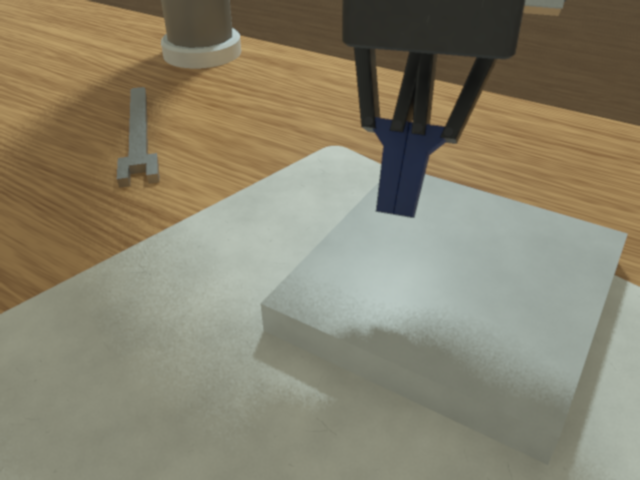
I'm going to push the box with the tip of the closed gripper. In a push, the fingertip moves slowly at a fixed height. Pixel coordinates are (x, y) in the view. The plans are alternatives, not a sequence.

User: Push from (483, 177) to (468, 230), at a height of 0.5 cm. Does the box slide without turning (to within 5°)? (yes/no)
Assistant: yes

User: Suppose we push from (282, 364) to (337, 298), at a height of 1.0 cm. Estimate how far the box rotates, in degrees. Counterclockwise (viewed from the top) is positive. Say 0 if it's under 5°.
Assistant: -16

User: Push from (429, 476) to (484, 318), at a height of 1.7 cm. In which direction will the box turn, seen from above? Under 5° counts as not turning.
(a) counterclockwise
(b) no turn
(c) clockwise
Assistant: a

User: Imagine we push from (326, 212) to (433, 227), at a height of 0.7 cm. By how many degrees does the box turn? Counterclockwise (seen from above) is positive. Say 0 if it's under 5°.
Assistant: -21

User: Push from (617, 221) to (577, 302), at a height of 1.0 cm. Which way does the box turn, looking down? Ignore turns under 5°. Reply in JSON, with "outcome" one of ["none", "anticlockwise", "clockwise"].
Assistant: {"outcome": "clockwise"}

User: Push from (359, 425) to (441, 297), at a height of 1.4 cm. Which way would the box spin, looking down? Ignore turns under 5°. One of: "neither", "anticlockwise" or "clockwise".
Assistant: neither
